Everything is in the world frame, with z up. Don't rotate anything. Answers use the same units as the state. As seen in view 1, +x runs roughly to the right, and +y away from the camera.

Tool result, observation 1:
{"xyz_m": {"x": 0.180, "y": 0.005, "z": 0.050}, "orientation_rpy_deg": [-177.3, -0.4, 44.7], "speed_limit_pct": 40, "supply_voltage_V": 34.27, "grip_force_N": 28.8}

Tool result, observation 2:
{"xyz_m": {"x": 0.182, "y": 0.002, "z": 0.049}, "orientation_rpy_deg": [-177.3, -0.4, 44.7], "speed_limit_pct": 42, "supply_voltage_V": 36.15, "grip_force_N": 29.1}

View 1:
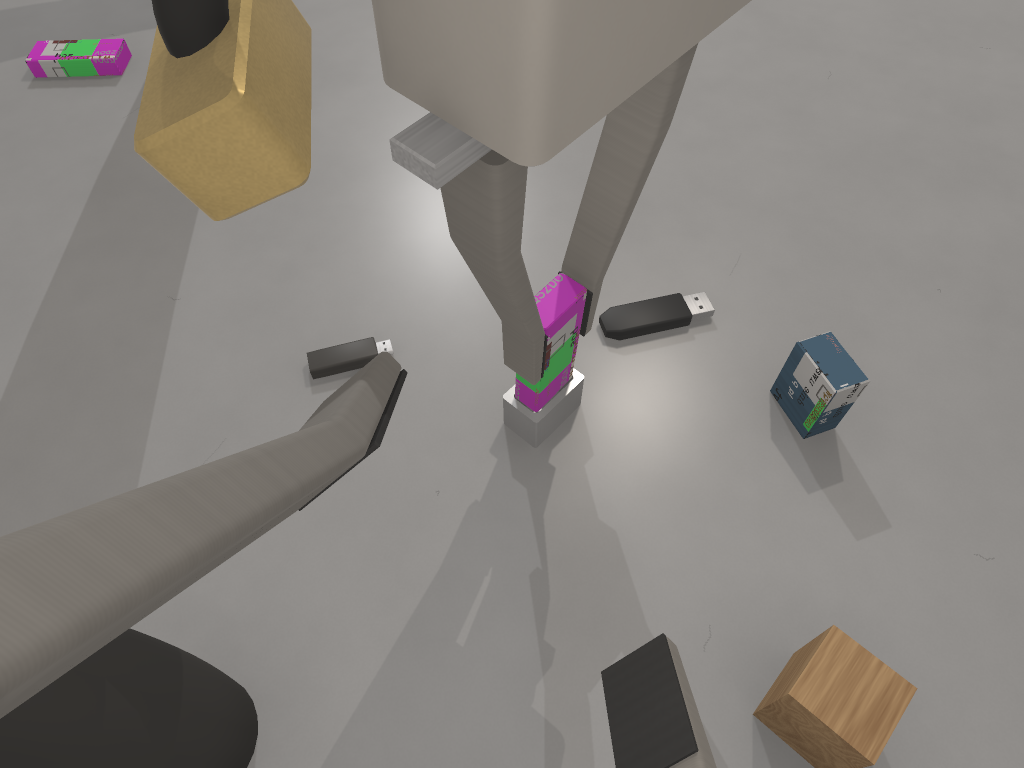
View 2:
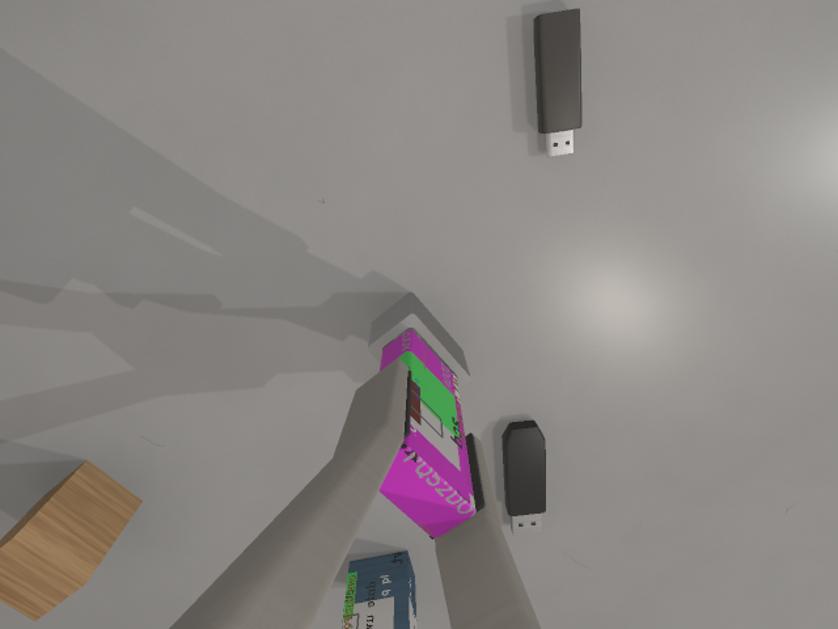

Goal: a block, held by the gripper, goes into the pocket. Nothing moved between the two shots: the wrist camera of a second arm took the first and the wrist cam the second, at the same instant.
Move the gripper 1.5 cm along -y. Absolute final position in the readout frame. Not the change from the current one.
{"x": 0.182, "y": -0.013, "z": 0.049}

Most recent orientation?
[-177.3, -0.4, 44.7]

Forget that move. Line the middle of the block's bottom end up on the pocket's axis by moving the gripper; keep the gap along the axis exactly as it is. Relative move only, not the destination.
{"x": 0.000, "y": 0.000, "z": 0.000}
